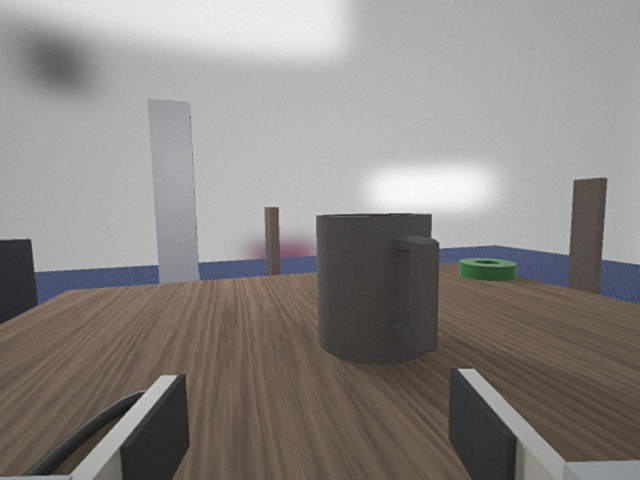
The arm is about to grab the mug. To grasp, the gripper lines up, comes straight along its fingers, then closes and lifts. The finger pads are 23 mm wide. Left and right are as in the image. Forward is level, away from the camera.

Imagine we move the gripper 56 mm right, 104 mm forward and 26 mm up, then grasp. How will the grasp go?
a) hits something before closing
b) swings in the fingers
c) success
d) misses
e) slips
c
